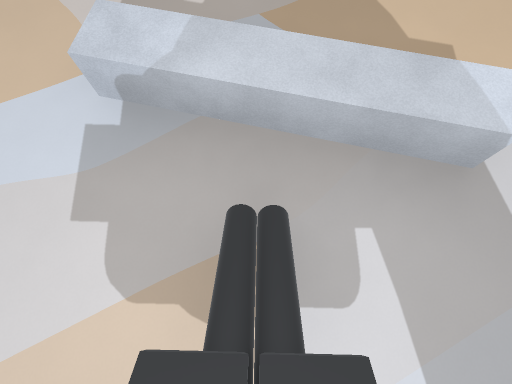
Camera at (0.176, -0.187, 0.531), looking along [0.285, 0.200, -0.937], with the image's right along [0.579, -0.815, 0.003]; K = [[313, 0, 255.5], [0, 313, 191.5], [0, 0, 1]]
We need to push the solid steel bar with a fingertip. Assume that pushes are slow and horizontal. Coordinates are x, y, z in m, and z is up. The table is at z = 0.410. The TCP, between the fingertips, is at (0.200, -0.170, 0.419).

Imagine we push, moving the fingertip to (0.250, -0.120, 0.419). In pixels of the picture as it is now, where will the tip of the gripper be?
(229, 71)

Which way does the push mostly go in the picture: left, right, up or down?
up

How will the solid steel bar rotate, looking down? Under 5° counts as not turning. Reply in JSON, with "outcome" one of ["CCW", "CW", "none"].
{"outcome": "CW"}

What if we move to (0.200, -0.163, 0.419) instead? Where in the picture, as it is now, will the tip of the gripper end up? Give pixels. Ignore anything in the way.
(241, 212)

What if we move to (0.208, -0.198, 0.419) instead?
(333, 250)

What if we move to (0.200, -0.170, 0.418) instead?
(257, 223)
